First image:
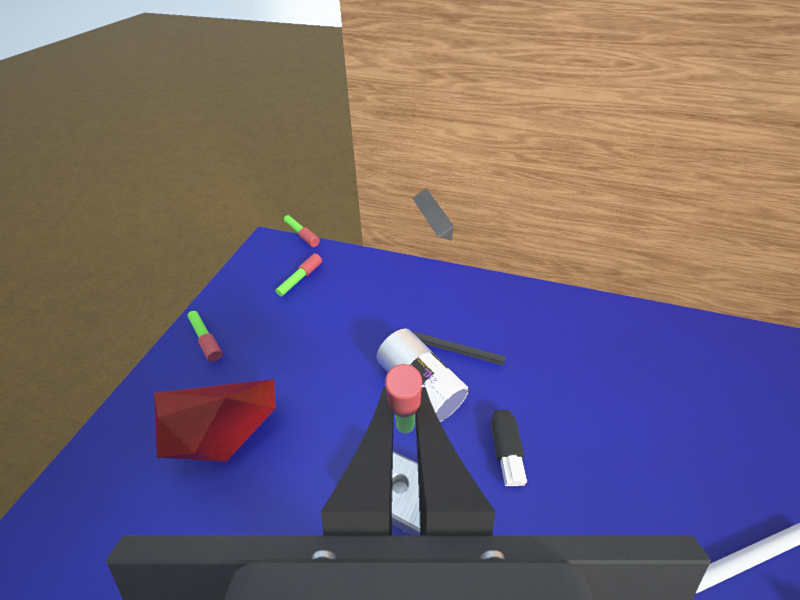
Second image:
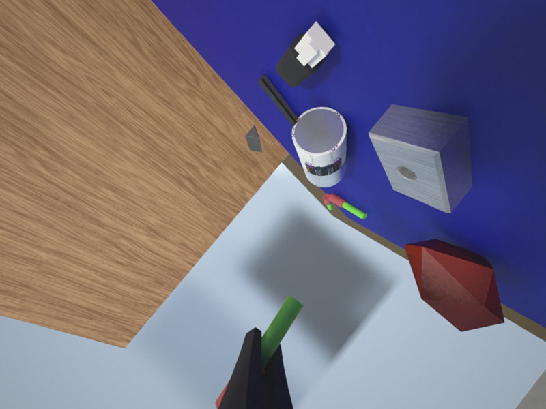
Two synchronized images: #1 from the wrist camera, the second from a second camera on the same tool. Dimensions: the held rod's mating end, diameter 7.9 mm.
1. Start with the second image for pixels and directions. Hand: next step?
Tilt the held rod's back end 7.0° left and 8.7° to the far side, pivoting on its leading end. Shift the held rod 2.1 mm right and 2.0 mm to the far side. Then slide it straight in.
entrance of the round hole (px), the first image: (399, 483)
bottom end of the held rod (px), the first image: (405, 423)
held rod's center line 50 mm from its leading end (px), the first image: (403, 383)
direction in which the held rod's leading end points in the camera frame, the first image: [0.02, 0.52, 0.85]
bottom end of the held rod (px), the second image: (296, 299)
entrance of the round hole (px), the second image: (406, 173)
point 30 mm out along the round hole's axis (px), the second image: (366, 222)
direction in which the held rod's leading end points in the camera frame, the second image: [0.57, -0.79, 0.21]
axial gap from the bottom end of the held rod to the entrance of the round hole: 77.8 mm
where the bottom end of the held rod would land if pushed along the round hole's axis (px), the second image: (403, 169)
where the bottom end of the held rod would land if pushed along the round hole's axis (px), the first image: (404, 484)
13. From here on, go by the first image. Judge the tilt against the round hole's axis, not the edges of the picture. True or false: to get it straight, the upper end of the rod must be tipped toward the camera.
False
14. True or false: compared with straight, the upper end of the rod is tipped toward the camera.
True
